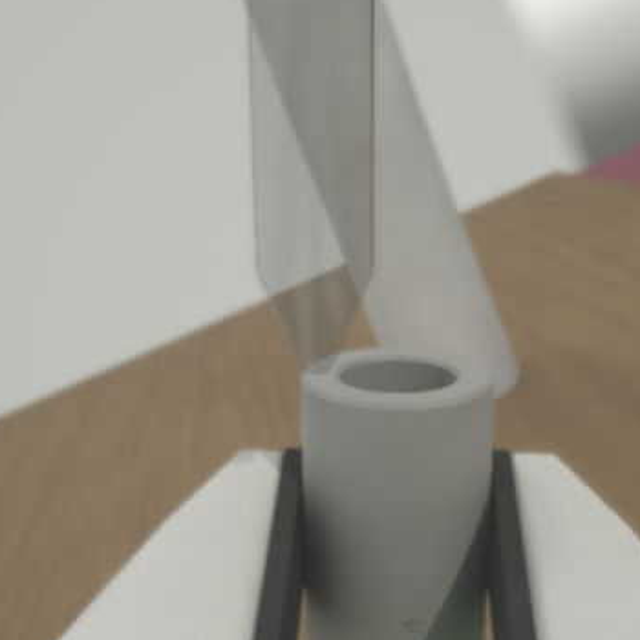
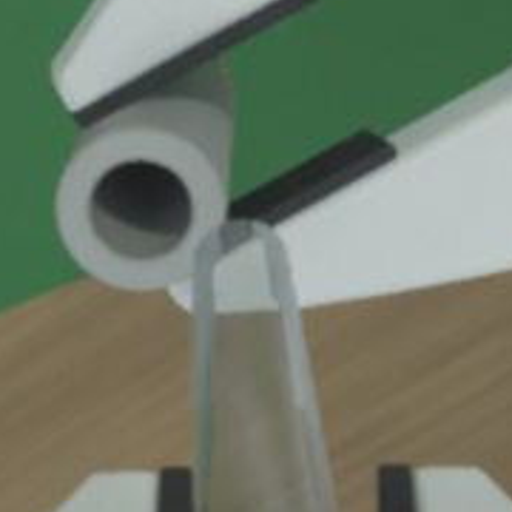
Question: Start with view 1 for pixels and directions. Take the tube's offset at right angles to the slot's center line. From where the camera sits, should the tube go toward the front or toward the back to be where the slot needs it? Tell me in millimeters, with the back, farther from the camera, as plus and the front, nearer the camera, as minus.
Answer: +7 mm

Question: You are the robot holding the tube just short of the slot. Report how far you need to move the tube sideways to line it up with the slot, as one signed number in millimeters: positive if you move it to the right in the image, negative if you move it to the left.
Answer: +7 mm

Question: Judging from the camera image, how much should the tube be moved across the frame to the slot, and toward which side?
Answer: 7 mm toward the right

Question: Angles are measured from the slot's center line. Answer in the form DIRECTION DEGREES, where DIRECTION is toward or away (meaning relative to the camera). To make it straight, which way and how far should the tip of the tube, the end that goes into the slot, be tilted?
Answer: toward 2.8
